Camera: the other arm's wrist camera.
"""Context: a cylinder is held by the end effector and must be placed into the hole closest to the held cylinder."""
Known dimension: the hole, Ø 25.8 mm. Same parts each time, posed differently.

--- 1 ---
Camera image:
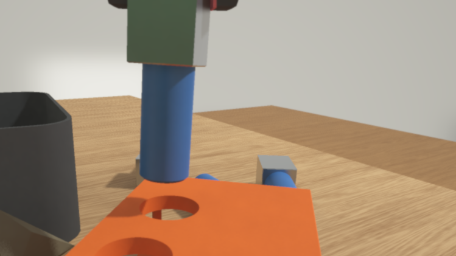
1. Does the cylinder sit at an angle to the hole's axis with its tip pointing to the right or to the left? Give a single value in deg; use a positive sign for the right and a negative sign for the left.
-3
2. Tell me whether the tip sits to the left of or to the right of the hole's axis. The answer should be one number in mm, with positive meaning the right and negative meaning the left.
-2.2
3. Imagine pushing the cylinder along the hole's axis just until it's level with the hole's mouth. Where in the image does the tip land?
(164, 206)

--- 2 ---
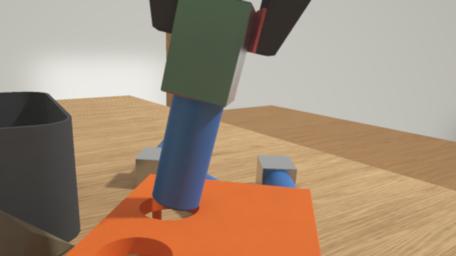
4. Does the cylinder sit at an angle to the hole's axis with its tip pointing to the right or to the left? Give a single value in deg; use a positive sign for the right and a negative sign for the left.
-12
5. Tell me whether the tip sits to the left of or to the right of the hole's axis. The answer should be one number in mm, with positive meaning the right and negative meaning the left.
+2.5
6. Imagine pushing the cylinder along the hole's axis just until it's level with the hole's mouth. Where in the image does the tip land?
(175, 206)

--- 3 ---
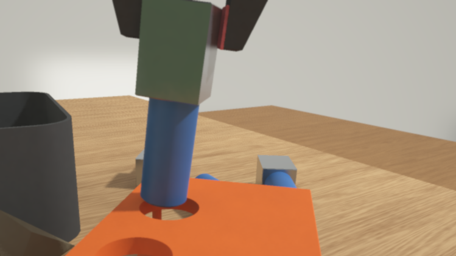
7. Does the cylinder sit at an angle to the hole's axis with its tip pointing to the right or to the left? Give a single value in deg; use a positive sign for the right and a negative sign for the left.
-6
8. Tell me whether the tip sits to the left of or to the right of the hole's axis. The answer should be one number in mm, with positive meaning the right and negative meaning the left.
-2.6
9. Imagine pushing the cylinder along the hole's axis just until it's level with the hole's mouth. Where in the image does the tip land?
(163, 200)

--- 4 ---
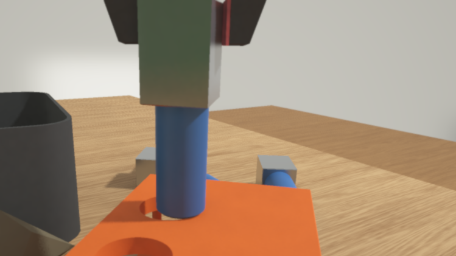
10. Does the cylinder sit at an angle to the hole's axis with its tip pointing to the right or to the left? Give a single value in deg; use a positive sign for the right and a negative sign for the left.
0
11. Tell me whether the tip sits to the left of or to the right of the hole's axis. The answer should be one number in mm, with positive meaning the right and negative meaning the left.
+4.8
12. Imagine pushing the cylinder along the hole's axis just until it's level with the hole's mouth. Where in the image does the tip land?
(180, 209)

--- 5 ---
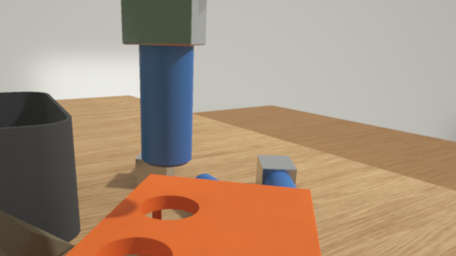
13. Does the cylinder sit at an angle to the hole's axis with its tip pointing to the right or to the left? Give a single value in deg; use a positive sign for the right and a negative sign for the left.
0
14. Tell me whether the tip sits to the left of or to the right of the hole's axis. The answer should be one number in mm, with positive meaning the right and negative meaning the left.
-1.1
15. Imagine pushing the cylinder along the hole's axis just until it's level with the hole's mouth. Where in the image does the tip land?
(166, 206)

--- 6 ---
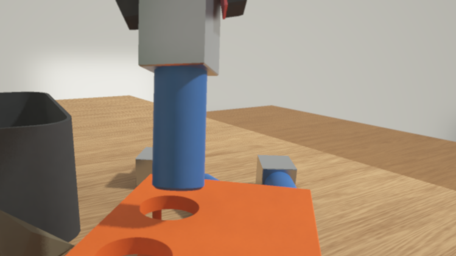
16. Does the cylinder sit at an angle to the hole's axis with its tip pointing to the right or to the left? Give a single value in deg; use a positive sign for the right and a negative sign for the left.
-1
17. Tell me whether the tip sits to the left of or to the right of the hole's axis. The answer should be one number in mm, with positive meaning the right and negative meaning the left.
+3.6
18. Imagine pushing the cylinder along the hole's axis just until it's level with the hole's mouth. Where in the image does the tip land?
(177, 216)

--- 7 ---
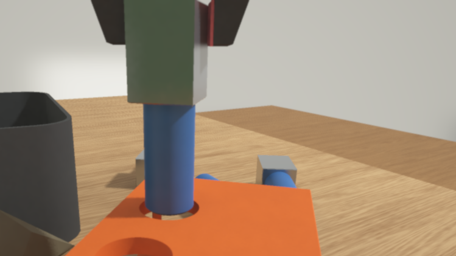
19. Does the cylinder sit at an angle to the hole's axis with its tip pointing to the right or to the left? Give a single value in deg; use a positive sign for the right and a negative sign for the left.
0
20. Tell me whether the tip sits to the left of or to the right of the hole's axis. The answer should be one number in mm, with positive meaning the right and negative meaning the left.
0.0
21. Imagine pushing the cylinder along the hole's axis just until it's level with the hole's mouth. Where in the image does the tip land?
(169, 206)

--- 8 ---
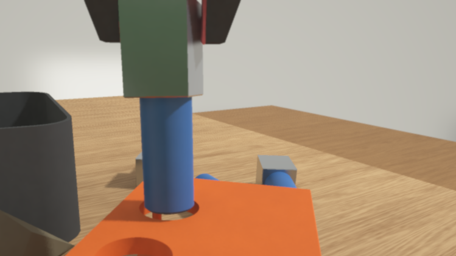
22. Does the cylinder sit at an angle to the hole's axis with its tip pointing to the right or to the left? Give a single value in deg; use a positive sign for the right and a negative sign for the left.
+2
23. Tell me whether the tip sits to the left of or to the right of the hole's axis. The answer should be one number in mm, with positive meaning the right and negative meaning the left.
0.0
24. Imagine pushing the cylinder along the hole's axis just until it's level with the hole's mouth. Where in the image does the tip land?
(169, 211)
